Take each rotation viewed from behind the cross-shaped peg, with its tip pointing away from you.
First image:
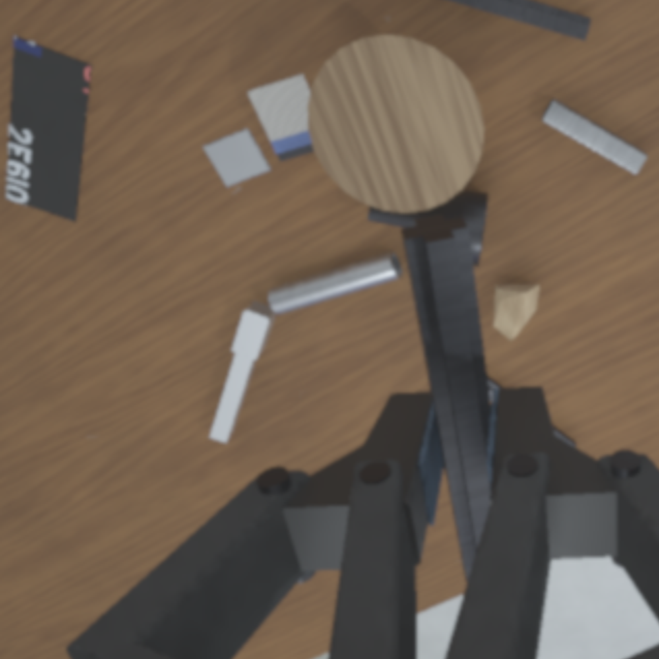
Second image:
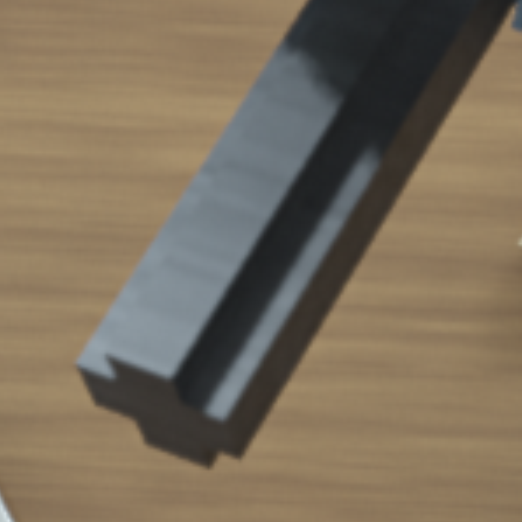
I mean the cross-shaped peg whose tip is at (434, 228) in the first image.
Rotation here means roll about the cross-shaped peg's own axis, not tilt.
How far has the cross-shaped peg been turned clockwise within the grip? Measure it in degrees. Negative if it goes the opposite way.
19
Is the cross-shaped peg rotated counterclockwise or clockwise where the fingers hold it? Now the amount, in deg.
19° clockwise
